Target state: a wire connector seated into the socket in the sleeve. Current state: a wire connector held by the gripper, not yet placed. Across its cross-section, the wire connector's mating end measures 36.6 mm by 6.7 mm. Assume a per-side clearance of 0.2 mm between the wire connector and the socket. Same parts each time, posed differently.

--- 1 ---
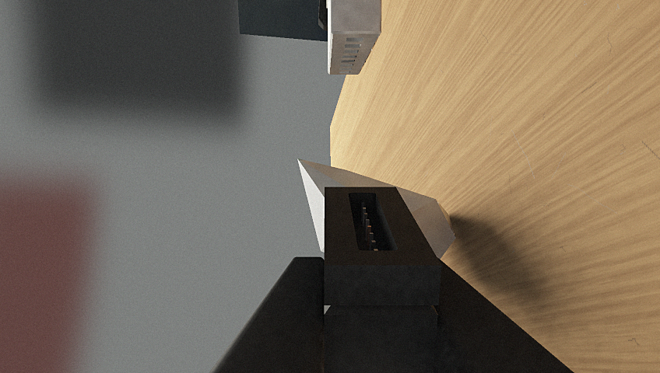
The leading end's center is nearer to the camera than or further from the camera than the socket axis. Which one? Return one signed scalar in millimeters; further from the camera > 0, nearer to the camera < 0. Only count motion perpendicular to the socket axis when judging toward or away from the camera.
-12.1
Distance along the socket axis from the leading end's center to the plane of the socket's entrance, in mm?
32.5 mm

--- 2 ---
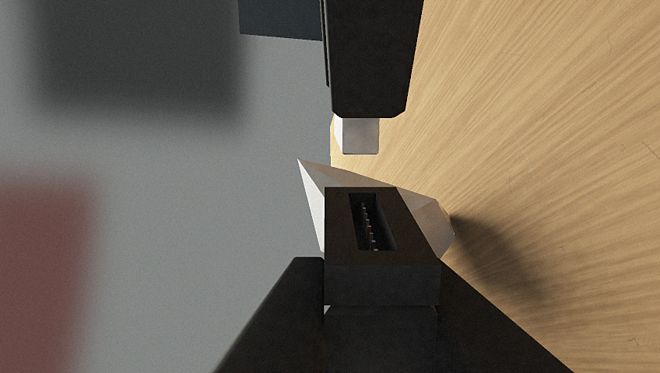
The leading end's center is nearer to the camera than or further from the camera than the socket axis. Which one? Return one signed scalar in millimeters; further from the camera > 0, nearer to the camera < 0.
5.5
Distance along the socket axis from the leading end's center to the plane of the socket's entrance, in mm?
15.0 mm
